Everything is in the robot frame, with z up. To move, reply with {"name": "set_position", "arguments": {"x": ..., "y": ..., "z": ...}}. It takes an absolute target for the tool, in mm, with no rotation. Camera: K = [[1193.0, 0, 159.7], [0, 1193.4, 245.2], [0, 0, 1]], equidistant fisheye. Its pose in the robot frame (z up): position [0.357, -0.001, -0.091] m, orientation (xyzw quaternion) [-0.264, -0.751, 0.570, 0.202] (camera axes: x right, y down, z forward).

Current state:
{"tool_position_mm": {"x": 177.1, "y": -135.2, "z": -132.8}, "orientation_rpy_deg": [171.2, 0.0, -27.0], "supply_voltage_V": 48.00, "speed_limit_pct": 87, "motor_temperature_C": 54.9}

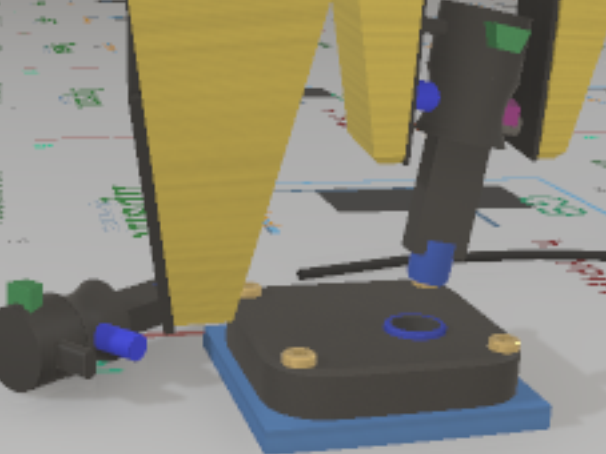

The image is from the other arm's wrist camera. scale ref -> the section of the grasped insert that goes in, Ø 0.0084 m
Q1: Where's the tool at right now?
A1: {"x": 177.1, "y": -135.2, "z": -132.8}
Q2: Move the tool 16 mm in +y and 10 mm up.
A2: {"name": "set_position", "arguments": {"x": 177.1, "y": -119.2, "z": -122.8}}
